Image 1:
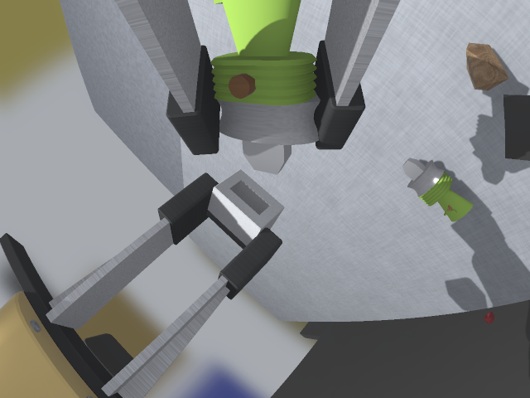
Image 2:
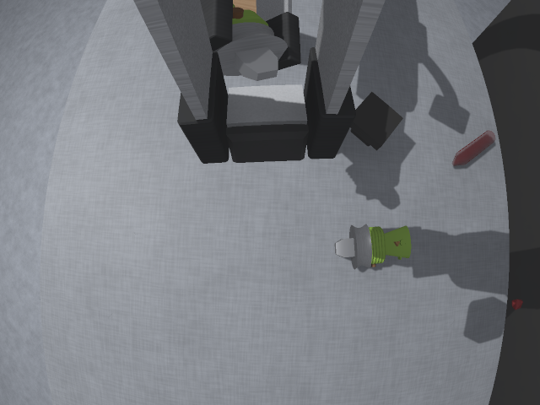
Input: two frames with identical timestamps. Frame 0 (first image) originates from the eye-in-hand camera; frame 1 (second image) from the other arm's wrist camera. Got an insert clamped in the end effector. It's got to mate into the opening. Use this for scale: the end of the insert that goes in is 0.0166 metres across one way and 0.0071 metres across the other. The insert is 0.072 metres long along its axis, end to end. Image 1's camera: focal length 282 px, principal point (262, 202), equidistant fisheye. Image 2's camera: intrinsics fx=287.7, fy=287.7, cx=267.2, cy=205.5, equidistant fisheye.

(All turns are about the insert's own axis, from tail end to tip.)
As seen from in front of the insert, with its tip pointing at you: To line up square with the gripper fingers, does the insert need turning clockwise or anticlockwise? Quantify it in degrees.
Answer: 27° clockwise
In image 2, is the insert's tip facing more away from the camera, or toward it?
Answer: Toward
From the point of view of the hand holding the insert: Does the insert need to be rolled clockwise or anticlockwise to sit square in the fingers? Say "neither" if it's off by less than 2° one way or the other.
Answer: Anticlockwise
